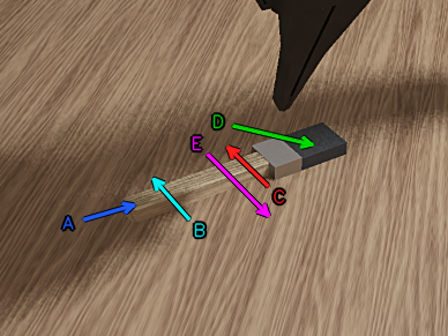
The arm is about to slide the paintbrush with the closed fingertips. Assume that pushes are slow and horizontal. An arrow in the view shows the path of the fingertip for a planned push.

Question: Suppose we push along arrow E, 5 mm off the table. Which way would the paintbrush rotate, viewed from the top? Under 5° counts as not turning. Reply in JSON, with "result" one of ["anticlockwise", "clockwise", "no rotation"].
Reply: {"result": "anticlockwise"}
